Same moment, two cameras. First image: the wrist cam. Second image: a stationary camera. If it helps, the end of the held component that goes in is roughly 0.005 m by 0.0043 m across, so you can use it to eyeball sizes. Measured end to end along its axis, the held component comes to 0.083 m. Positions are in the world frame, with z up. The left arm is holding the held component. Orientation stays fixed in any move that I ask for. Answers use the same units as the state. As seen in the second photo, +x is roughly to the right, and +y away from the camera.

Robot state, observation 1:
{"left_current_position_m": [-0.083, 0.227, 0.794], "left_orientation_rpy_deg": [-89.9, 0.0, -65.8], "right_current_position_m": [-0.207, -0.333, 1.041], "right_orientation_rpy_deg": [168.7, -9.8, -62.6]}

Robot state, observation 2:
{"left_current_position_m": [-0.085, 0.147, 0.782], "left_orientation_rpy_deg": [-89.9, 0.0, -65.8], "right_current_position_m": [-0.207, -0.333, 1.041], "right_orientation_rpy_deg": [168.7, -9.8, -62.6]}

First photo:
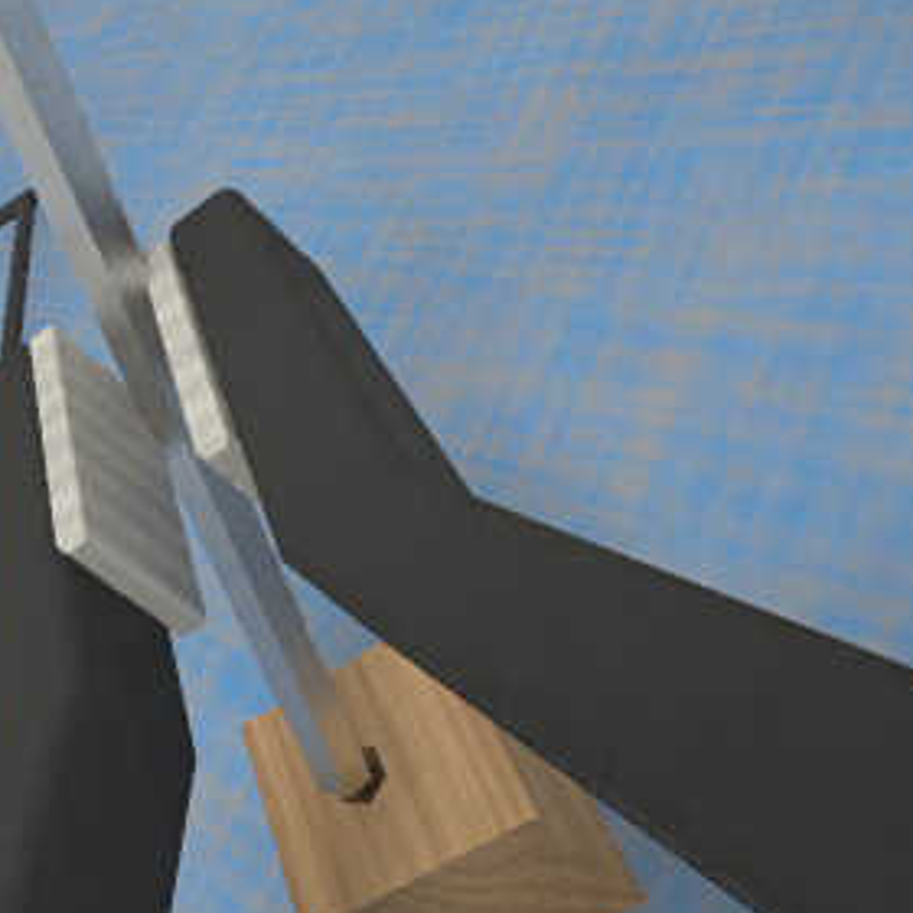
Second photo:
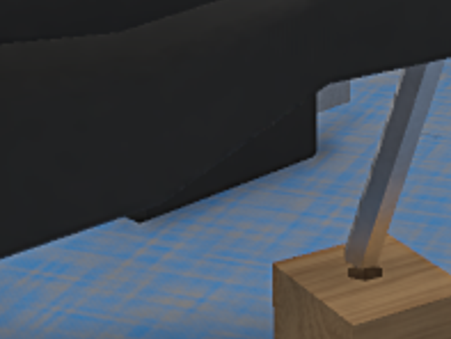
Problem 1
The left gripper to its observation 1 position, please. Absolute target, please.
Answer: [-0.083, 0.227, 0.794]

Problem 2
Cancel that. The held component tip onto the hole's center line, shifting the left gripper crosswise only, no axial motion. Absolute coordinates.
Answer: [-0.084, 0.147, 0.782]

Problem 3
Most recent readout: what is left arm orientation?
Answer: [-89.9, 0.0, -65.8]
